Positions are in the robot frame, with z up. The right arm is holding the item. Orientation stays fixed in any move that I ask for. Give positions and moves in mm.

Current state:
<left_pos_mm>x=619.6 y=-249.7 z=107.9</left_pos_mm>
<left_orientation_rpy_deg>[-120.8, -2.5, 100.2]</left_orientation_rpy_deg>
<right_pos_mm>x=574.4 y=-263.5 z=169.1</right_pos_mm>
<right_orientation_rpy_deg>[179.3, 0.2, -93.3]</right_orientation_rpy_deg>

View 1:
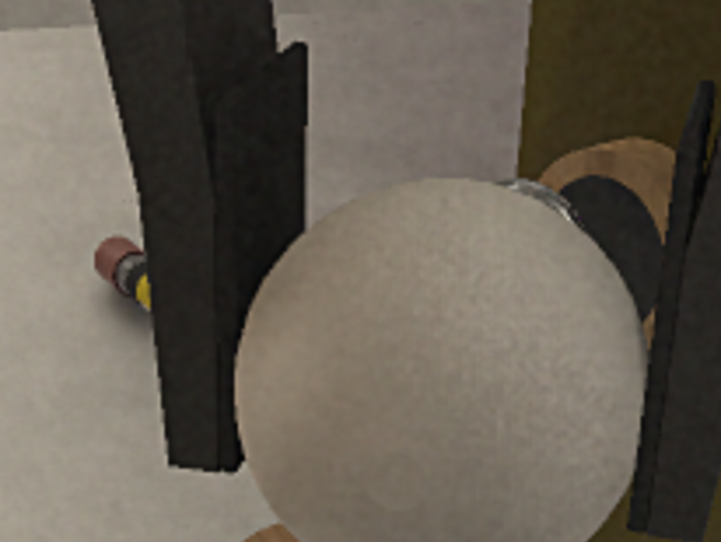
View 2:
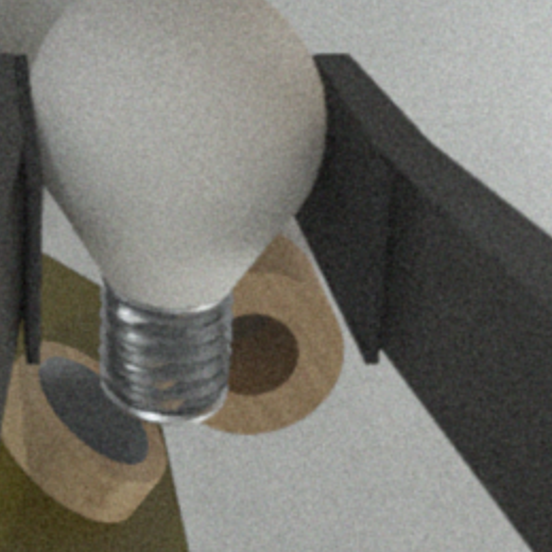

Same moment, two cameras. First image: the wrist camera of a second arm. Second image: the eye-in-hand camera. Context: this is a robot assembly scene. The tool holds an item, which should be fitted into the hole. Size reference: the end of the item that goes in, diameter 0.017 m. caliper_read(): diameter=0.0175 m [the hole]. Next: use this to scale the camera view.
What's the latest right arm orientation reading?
[179.3, 0.2, -93.3]
